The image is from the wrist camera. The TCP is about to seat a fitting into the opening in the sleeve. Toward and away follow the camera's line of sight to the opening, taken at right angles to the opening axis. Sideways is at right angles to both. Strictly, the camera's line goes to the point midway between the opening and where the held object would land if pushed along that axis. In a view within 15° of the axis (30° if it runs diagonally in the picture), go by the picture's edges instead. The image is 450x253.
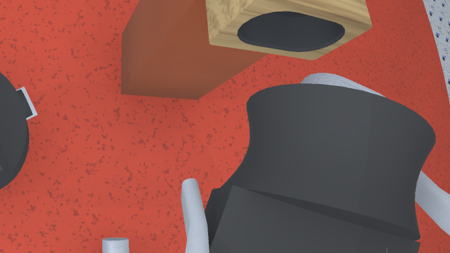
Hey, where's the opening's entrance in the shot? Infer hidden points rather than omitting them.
[293, 34]

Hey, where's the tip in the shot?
[346, 94]

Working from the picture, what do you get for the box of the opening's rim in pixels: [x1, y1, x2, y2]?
[240, 13, 342, 50]

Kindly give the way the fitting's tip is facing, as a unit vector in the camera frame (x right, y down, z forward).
[0.36, -0.88, 0.32]

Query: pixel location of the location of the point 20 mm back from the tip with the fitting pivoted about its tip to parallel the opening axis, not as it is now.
[355, 161]

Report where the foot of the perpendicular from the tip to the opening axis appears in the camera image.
[302, 87]

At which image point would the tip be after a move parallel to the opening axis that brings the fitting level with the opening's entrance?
[337, 46]

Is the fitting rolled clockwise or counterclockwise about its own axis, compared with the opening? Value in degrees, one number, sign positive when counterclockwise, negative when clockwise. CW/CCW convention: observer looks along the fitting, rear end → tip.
16

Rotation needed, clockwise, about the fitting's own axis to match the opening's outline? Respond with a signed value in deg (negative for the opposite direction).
16

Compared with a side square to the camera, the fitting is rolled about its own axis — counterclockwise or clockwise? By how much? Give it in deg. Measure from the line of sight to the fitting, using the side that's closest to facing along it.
28 degrees clockwise

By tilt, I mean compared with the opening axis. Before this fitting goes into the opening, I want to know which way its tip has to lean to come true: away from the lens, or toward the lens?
Toward the lens

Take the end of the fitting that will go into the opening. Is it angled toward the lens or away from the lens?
Away from the lens

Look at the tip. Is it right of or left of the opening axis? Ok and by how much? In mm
12.3 mm right

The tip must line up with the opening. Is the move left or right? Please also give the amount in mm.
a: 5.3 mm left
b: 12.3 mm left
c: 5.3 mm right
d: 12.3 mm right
b

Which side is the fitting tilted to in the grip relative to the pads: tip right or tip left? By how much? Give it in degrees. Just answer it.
22 degrees right

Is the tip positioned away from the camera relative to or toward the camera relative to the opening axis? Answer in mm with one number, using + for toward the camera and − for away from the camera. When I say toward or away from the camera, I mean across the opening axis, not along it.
-15.8

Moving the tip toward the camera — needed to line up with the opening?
Yes

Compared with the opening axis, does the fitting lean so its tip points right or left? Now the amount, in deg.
18 degrees right

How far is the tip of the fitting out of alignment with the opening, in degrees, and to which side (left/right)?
18 degrees, right
